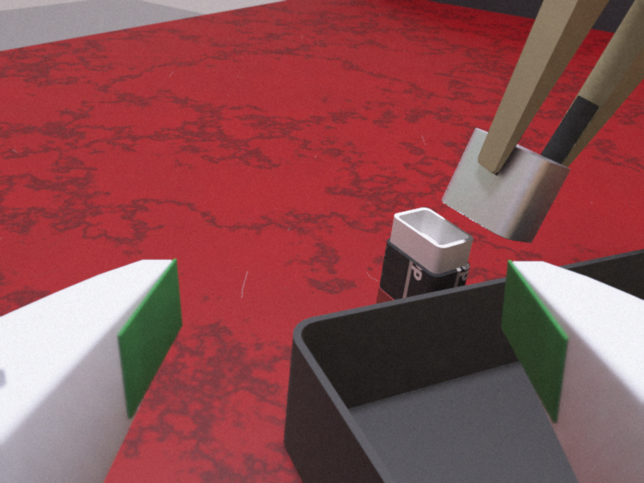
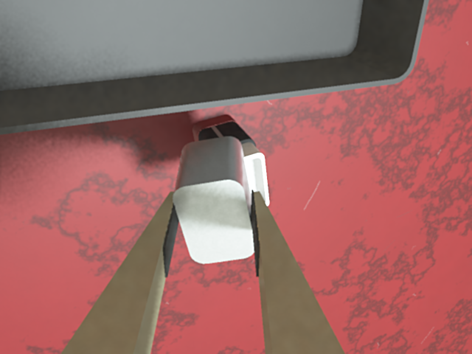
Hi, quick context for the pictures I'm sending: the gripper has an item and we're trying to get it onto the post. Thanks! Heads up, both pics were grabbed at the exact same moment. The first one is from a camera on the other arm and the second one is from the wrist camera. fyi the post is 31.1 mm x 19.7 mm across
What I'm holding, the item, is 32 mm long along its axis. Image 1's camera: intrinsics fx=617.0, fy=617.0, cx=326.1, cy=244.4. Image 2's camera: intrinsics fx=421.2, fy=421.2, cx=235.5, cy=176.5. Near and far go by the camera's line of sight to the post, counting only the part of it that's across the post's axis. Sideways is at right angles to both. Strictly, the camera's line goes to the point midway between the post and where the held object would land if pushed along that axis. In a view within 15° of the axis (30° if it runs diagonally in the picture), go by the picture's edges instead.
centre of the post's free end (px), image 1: (433, 226)
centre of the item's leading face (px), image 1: (485, 221)
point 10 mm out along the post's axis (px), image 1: (437, 205)
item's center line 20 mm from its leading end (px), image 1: (508, 176)
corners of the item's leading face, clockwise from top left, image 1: (436, 198), (470, 205), (536, 244), (503, 239)
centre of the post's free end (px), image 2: (247, 186)
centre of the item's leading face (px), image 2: (217, 176)
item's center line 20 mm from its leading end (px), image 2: (216, 204)
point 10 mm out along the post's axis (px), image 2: (255, 197)
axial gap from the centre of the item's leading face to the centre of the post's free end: 6.6 mm
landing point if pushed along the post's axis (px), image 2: (213, 169)
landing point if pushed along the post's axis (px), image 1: (482, 235)

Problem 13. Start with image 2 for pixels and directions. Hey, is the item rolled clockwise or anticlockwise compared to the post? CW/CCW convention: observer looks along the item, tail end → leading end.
anticlockwise

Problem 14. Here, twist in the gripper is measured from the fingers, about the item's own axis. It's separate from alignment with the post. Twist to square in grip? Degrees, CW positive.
+10°

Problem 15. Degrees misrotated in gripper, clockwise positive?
-10°

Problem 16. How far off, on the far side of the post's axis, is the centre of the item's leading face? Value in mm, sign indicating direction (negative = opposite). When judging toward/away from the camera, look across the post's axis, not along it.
-18.7

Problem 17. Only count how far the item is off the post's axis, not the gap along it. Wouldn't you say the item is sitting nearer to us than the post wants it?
Yes

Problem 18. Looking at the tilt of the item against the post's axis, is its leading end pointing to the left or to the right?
right

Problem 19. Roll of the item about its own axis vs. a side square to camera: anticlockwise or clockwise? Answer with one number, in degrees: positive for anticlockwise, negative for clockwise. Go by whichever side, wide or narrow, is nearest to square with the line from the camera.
+14
